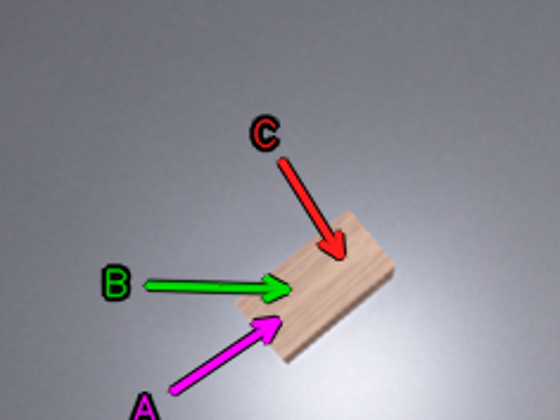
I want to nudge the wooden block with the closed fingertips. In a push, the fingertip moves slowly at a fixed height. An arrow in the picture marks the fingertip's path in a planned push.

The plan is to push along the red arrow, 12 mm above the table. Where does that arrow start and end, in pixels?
From (282, 162) to (340, 255)

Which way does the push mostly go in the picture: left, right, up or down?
down

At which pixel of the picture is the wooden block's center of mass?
(316, 289)

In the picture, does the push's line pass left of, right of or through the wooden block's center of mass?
Right of it

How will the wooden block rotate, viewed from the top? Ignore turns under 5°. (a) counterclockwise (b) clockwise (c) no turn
b
